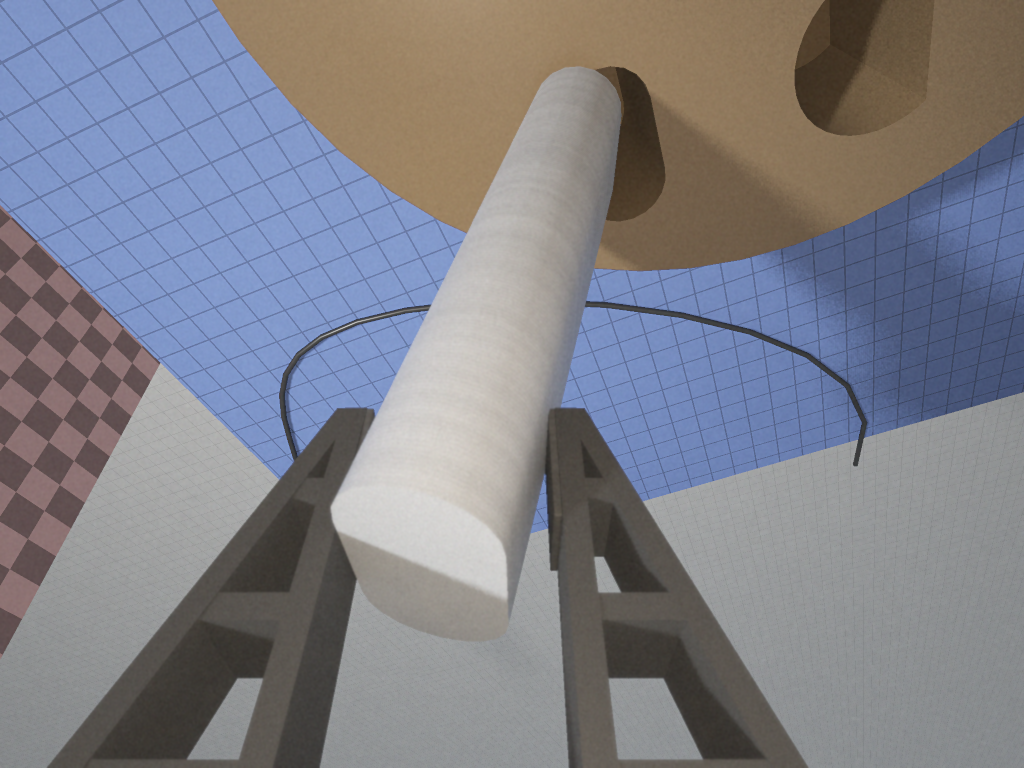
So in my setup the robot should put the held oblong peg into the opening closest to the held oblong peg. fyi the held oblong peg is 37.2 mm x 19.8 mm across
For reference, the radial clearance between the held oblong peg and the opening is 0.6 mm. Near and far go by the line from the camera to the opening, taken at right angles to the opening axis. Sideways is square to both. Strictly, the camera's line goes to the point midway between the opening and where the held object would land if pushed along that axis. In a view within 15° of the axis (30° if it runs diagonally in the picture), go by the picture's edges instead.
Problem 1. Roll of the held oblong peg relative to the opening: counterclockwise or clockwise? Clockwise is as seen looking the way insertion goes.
Clockwise
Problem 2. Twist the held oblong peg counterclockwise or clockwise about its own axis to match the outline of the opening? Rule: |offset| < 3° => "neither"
Counterclockwise
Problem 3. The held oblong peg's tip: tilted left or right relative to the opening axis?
Right
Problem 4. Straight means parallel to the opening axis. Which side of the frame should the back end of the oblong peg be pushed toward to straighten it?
Right
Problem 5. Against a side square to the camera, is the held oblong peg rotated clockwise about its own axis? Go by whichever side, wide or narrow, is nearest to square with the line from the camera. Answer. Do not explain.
No
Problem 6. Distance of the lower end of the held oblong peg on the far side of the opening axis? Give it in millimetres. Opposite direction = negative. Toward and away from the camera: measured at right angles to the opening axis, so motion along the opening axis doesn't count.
-6.6
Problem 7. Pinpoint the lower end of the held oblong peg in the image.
(574, 150)
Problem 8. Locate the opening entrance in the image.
(615, 150)
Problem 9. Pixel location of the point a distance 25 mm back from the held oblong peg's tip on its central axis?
(554, 206)
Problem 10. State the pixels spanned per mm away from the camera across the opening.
3.9
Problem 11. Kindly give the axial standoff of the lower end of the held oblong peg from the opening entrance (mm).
4.0
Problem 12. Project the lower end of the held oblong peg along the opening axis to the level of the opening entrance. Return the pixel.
(571, 143)
